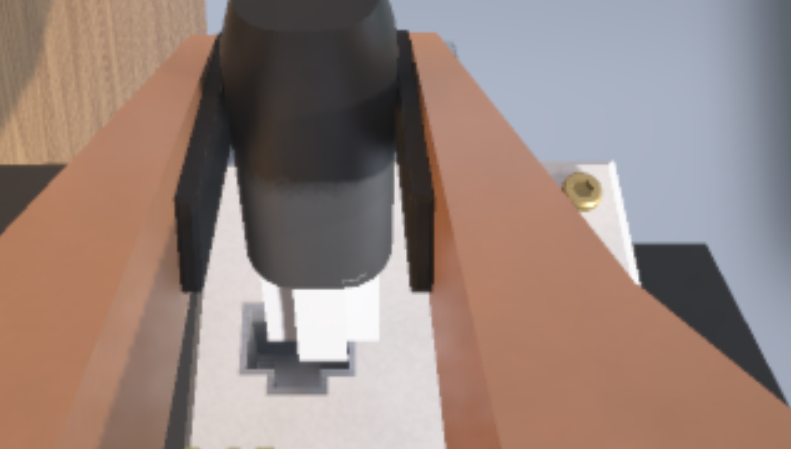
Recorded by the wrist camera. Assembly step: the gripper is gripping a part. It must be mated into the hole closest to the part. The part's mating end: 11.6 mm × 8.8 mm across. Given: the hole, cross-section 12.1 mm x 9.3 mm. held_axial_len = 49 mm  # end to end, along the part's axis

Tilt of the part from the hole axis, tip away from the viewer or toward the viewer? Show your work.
If it were straight, the part would be seen about 22° from end-on
It's seen about 30° from end-on
Its tail end leans 30 - 22 = 8° away from the viewer, so its tip points toward the viewer
Answer: toward

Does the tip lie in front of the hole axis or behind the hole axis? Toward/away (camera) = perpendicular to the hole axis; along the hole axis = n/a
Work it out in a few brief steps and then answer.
Tip at (323,312), hole at (298,338)
Gap along the axis ≈ 14.0 mm
Pushed straight in, it lands at (326,359)
Its miss has a component of 23.1 px toward the viewer
Scale that way ≈ 8.52 px/mm
Offset = 23.1 / 8.52 = 2.7 mm
Answer: in front

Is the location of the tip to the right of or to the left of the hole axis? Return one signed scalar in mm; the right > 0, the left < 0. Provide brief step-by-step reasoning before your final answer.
Tip at (323,312), hole at (298,338)
Gap along the axis ≈ 14.0 mm
Pushed straight in, it lands at (326,359)
Its miss has a component of 26.6 px to the right
Scale that way ≈ 8.41 px/mm
Offset = 26.6 / 8.41 = 3.2 mm
Answer: 3.2
